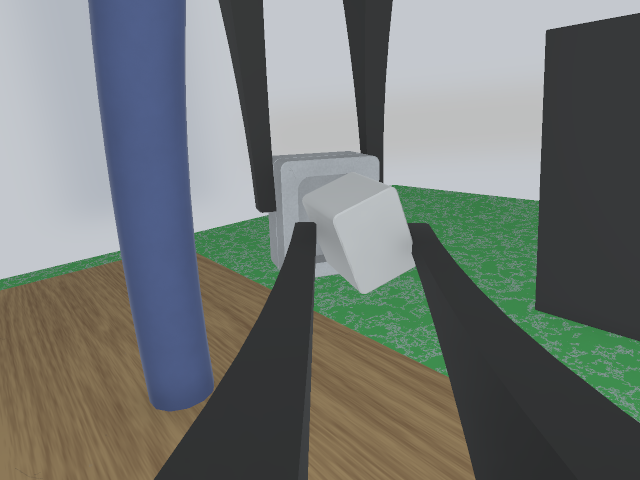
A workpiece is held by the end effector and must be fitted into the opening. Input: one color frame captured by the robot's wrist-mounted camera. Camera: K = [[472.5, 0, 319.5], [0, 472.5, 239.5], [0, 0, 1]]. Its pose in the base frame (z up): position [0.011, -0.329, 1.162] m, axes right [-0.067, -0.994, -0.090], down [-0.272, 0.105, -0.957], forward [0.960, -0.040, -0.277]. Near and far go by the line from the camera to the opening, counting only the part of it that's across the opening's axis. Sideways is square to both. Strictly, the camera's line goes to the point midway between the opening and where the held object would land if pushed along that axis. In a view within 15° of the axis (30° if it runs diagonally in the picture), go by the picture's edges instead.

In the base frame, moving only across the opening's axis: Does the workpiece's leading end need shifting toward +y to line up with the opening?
no
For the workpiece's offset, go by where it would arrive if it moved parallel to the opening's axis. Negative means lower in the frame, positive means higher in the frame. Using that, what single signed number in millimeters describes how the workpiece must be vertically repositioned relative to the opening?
-1.5 mm
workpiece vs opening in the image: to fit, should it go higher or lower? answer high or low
low
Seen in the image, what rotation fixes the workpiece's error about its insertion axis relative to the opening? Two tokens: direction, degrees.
clockwise 21
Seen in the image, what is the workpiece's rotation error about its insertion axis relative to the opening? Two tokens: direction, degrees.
anticlockwise 21
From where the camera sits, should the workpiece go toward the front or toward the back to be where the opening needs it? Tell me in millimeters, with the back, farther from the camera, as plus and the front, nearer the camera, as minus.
+5.7 mm
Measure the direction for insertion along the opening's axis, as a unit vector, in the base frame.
[0.96, 0.28, 0.02]
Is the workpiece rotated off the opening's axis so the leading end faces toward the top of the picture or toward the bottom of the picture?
up
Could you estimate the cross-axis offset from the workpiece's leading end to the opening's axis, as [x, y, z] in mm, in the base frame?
[1.1, -3.5, -4.6]
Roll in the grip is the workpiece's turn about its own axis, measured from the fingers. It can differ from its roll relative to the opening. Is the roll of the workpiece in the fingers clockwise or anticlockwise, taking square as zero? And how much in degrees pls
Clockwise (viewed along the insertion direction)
22 degrees anticlockwise
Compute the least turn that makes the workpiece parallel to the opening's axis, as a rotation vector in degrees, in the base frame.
[-1, 2, -1]
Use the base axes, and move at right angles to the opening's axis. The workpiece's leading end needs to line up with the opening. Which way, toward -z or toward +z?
-z
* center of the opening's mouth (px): [333, 218]
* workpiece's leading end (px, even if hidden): [341, 218]
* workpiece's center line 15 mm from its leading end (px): [360, 230]
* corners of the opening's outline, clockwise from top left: [297, 177], [365, 172], [365, 256], [300, 265]
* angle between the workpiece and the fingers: 22 degrees
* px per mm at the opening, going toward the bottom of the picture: 2.6
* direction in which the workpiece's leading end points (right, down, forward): [-0.36, -0.29, 0.89]
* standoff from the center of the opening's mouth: 18.0 mm
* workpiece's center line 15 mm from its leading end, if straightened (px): [359, 228]
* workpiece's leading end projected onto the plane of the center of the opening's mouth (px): [323, 209]
